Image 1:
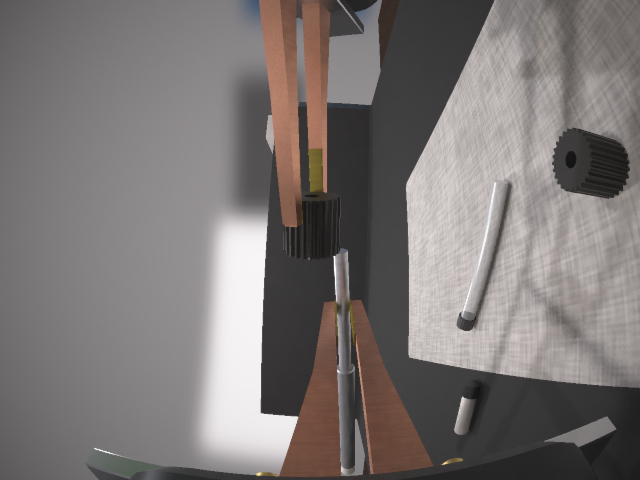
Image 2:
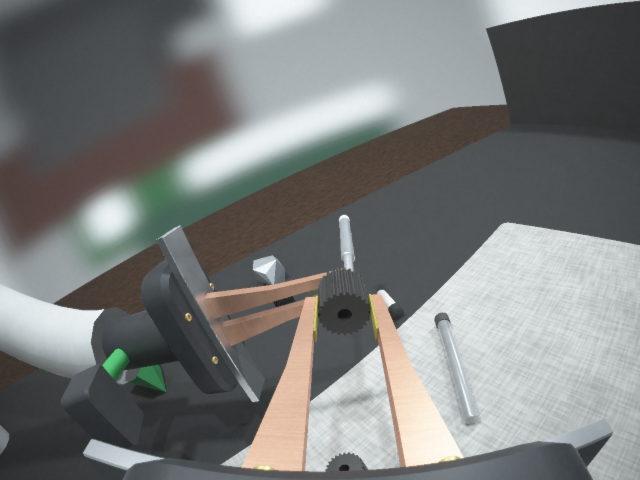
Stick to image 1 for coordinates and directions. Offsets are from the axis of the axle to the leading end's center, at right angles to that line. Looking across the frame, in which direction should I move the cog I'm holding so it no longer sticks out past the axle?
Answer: To the right.
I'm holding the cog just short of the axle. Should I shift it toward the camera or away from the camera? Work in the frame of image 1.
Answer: I should shift it away from the camera.
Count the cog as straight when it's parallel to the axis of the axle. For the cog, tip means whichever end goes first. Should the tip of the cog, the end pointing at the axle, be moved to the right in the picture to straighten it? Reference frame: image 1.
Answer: Yes
